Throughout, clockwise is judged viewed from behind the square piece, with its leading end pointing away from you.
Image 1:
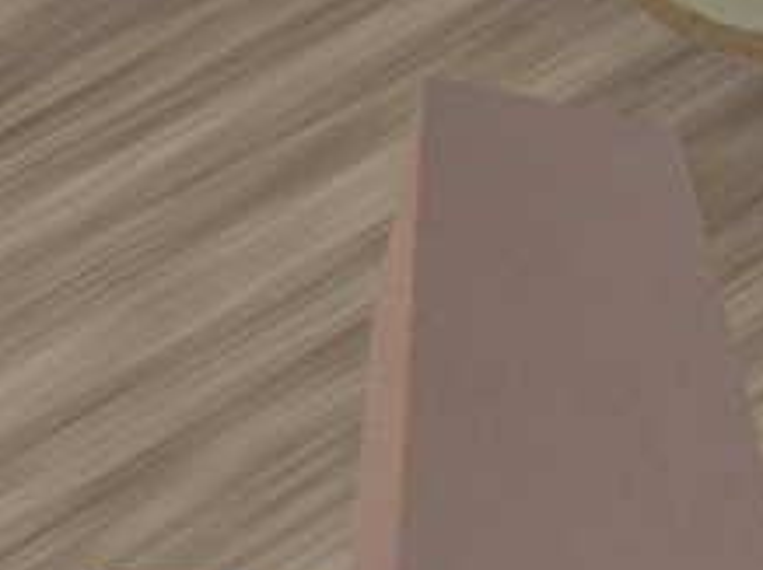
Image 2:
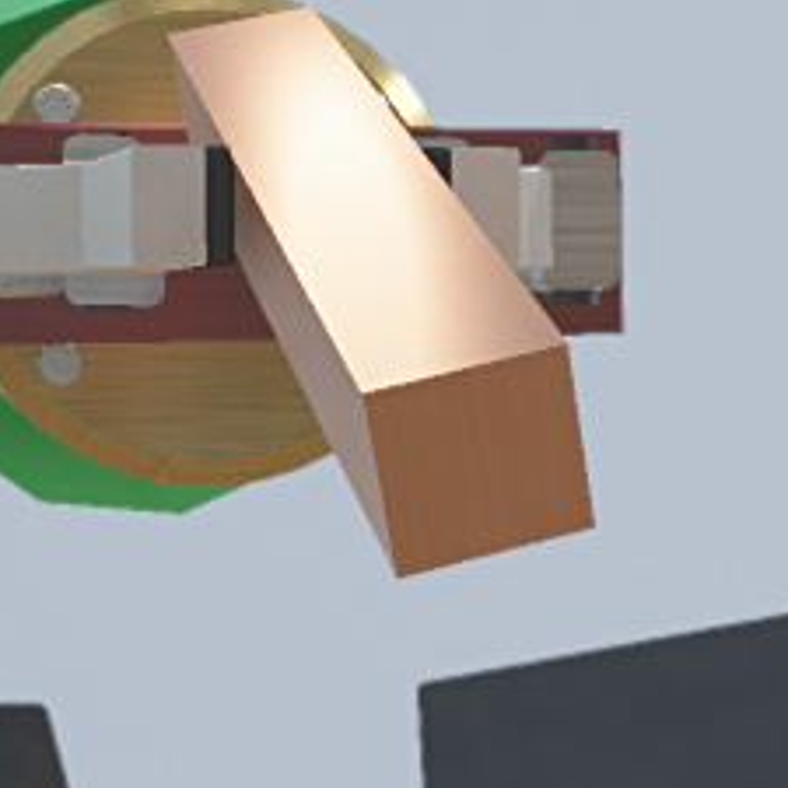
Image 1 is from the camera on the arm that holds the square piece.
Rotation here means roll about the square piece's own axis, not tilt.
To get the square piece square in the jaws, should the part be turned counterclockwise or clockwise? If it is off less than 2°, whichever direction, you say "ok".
counterclockwise
